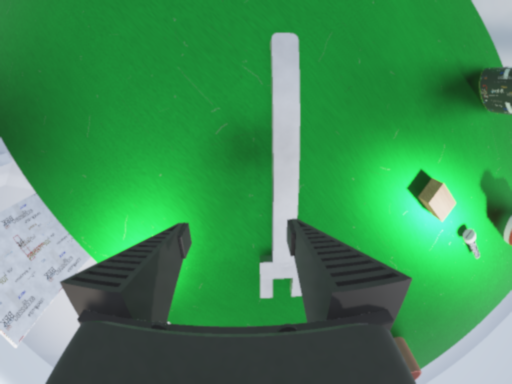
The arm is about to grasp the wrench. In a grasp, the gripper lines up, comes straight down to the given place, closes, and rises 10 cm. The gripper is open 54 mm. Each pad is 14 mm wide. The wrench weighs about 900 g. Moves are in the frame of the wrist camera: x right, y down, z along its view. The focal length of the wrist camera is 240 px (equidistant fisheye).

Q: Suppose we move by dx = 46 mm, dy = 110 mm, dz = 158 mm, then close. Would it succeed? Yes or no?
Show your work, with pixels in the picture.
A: Open fingertips: (263, 295) and (304, 292)
Their height above the table: 5 mm
Way in: a finger hits the wrench at (263, 297).
Answer: No

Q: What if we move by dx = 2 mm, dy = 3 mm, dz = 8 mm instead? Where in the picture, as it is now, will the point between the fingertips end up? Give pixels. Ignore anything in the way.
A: (241, 235)

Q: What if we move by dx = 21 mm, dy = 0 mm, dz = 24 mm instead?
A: (272, 226)
